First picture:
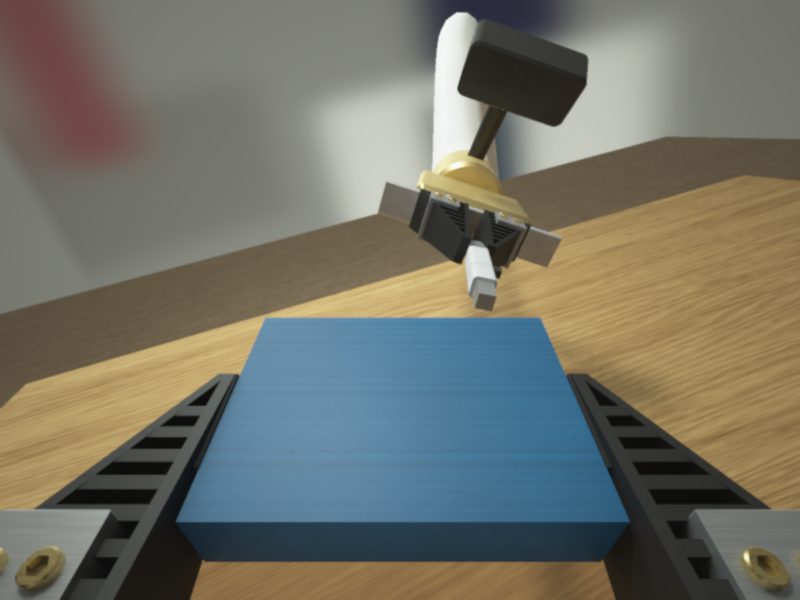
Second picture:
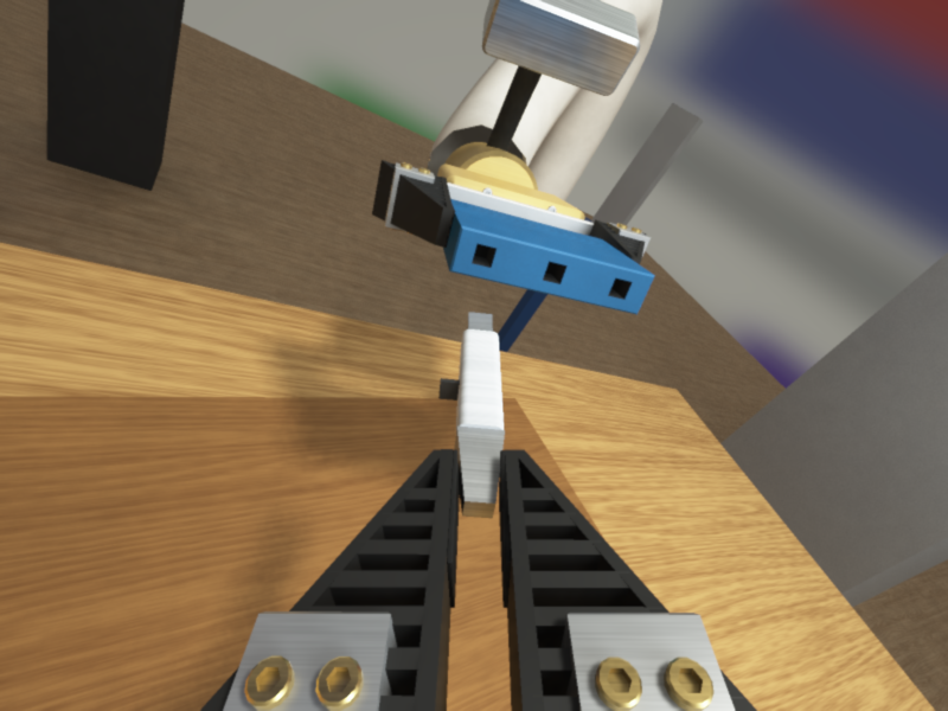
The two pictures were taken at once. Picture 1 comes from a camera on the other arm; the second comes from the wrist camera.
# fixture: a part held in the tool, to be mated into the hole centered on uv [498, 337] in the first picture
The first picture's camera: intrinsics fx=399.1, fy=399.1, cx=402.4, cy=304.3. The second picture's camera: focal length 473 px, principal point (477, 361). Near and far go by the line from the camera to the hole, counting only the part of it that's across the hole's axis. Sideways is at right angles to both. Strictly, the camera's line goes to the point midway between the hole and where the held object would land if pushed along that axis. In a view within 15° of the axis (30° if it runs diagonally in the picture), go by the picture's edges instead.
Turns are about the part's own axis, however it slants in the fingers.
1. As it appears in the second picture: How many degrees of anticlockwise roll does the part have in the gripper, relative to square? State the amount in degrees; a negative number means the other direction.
-7
